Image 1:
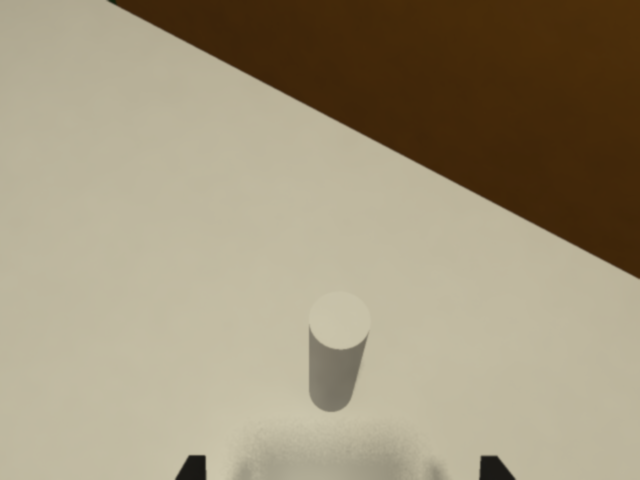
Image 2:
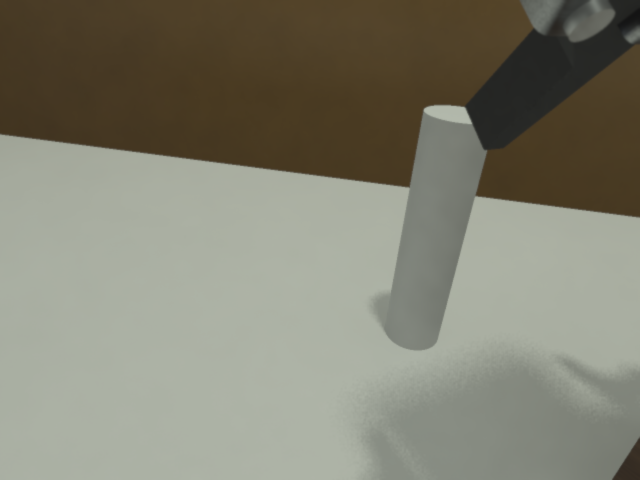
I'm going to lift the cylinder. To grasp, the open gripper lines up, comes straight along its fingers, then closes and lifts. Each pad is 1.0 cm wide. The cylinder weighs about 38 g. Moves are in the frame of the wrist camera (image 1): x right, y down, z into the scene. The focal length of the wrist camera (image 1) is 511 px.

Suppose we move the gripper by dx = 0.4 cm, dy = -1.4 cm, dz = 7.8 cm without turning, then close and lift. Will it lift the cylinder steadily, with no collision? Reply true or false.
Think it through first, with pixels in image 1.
Open fingertips: (253, 362) and (434, 363)
Their height above the table: 5.2 cm
Way in: clear.
The fingers overlap it by 2.0 cm from their tips.
Width at the pads: 2.3 cm
Once gripped, the pads press on it about 5° from head-on.
Weight: about 38 g
Center of mass: (334, 360)
The pads can hold that.
Answer: true
